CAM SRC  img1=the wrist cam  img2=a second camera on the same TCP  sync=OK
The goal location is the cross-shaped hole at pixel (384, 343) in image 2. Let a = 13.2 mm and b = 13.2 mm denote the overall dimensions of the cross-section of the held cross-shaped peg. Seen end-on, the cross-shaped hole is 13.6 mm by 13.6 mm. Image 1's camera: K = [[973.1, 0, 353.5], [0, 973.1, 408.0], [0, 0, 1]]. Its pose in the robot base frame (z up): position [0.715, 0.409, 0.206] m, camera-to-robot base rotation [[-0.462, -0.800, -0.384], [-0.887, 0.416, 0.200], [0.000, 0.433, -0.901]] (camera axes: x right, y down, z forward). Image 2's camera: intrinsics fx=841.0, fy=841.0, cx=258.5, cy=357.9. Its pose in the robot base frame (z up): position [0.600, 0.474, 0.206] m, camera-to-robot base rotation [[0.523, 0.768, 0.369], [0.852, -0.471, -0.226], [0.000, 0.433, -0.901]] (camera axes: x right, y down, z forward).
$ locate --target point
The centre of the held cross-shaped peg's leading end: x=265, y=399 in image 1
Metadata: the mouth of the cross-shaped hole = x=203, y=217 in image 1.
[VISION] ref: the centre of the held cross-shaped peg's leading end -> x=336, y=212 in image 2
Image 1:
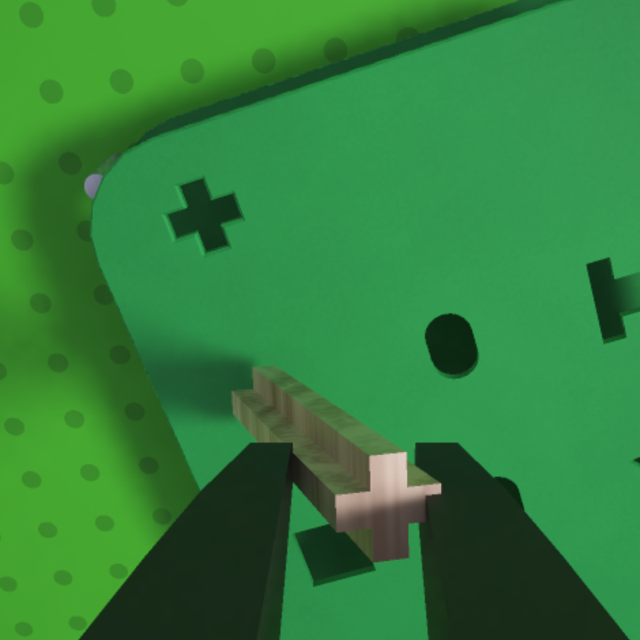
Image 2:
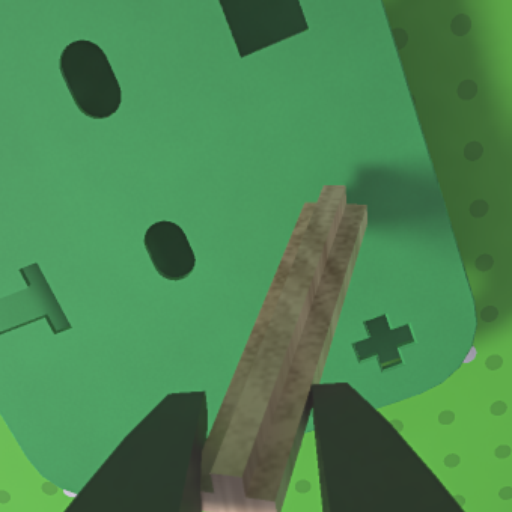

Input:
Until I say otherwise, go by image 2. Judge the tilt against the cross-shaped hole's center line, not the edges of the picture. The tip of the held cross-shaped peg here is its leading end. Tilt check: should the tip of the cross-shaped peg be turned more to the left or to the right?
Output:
left
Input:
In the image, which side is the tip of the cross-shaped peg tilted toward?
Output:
Right
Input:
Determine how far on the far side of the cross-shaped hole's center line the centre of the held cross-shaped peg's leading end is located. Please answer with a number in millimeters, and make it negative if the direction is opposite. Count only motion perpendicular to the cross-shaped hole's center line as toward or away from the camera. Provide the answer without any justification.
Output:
-36
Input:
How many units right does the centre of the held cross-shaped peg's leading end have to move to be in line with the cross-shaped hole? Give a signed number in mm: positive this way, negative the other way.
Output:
+2
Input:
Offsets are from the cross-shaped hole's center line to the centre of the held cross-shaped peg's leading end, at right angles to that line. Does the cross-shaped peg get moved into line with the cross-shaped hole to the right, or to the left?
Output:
right
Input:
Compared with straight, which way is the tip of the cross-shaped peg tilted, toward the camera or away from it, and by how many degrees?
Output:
Toward the camera, 10.8°
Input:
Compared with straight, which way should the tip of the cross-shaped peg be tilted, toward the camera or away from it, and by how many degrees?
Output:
Away from the camera, 10.8°
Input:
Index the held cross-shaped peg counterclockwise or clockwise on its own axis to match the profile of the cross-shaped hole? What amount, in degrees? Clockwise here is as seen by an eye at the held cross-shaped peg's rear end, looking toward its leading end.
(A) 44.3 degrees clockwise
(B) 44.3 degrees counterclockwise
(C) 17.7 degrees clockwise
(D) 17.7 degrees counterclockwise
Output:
D
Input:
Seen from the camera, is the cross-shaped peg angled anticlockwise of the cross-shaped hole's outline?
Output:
No
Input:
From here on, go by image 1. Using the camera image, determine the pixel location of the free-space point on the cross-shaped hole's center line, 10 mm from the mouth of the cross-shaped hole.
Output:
x=195, y=231
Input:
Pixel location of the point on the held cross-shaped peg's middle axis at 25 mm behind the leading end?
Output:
x=292, y=422
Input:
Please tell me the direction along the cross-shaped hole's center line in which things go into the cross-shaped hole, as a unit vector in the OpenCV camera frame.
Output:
[0.00, -0.43, 0.90]
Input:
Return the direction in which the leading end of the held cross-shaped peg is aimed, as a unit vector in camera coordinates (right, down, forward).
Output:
[-0.27, -0.17, 0.95]
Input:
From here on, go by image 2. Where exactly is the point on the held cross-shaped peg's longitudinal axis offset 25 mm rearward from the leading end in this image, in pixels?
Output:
x=311, y=281
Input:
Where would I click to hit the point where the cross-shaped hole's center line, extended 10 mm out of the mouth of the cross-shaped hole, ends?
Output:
x=390, y=361
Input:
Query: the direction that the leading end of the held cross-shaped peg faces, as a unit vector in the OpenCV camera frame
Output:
[0.25, -0.65, 0.72]
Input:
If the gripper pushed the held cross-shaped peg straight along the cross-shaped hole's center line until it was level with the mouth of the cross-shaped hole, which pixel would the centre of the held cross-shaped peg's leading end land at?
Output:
x=333, y=203
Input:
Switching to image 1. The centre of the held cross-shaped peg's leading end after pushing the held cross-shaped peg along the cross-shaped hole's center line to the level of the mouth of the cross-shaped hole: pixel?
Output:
x=268, y=384
